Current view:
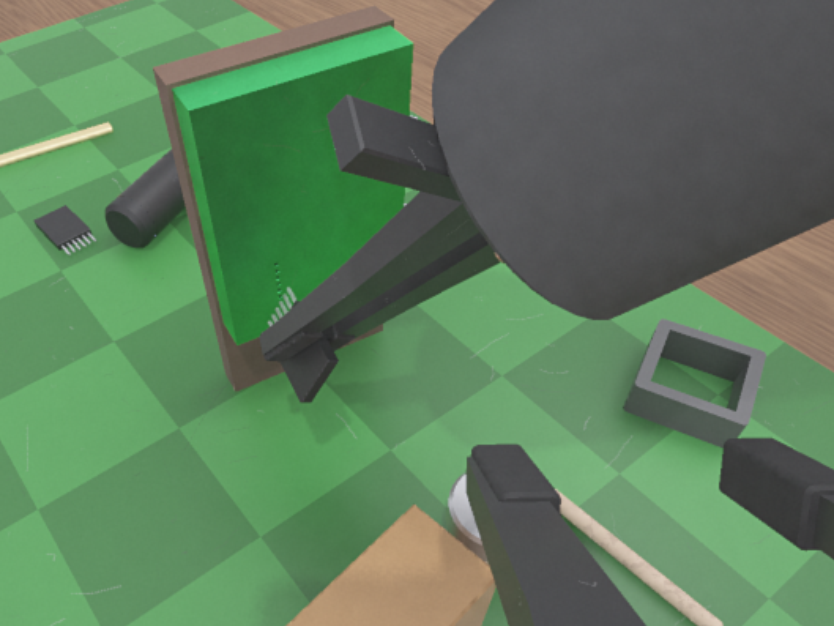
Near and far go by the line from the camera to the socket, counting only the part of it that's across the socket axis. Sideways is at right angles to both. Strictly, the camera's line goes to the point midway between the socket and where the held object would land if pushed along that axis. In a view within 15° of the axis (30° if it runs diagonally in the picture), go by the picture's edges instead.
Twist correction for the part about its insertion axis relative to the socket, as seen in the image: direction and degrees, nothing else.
counterclockwise 31.4°
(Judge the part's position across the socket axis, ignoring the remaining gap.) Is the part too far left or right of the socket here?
left
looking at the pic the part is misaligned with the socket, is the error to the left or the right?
to the left
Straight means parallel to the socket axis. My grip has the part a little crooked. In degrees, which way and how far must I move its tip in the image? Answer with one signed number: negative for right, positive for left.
4.9°
